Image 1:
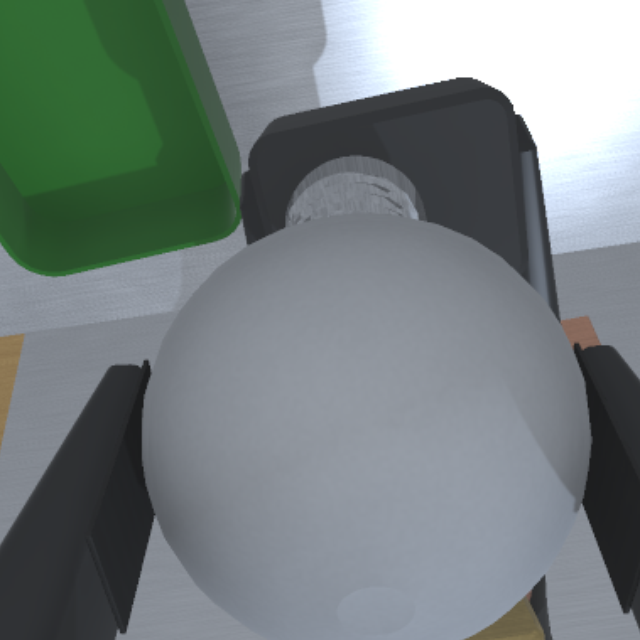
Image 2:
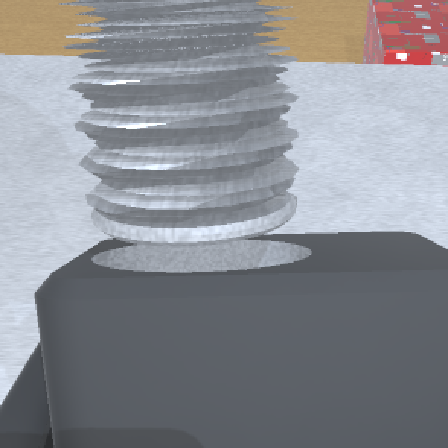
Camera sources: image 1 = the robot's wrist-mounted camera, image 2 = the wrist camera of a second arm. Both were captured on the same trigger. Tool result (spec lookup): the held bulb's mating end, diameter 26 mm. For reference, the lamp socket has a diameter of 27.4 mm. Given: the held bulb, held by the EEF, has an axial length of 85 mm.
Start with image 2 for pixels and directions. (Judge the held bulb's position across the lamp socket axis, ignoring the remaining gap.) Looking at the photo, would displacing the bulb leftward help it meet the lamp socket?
No
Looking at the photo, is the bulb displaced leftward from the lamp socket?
Yes
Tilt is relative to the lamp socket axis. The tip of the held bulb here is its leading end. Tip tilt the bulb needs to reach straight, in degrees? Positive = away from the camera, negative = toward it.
-10°
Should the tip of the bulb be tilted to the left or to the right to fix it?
The tip should be tilted to the left.
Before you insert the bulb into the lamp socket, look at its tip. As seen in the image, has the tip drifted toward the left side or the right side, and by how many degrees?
The right side, 2 degrees
